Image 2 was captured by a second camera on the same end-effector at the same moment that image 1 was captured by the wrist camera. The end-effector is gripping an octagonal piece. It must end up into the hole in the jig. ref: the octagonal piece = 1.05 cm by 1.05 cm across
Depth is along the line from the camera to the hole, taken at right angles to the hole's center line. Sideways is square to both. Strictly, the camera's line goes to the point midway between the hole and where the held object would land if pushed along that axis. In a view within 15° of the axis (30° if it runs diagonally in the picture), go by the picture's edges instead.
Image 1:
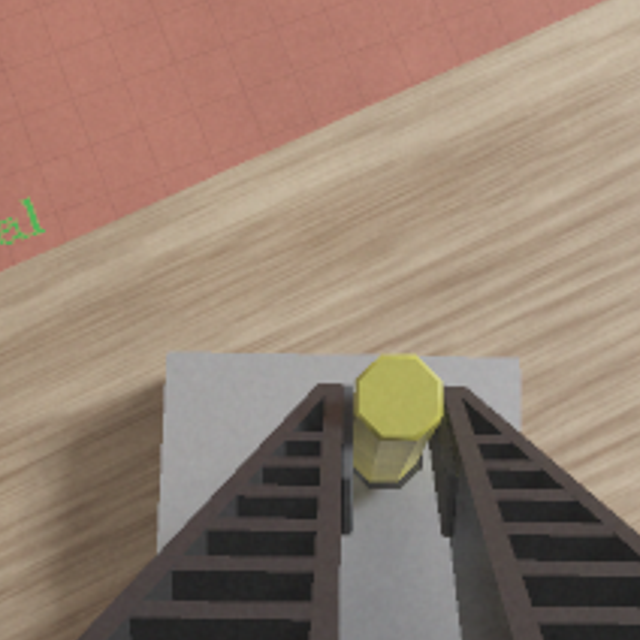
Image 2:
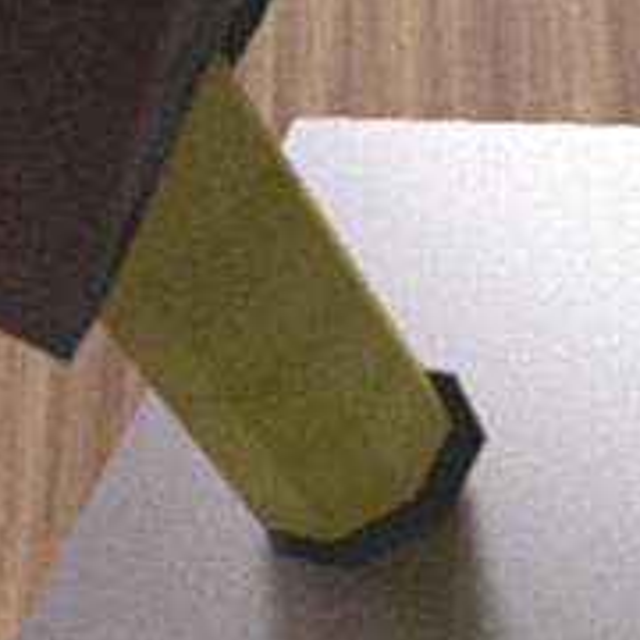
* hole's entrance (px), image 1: (384, 451)
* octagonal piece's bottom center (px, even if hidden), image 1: (383, 448)
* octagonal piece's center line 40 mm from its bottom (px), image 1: (397, 402)
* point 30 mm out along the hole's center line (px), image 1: (394, 419)
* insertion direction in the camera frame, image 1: [-0.02, 0.21, 0.98]
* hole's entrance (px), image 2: (364, 463)
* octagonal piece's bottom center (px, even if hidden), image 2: (346, 453)
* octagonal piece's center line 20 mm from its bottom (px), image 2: (165, 200)
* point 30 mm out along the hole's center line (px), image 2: (76, 64)
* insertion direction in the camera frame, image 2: [0.53, 0.49, 0.69]
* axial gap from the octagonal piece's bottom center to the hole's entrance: 1 mm
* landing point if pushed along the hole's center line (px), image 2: (358, 469)
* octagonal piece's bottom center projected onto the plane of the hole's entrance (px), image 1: (382, 450)
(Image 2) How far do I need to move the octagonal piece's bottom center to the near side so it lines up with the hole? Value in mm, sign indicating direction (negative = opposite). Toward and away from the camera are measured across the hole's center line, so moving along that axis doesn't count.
0
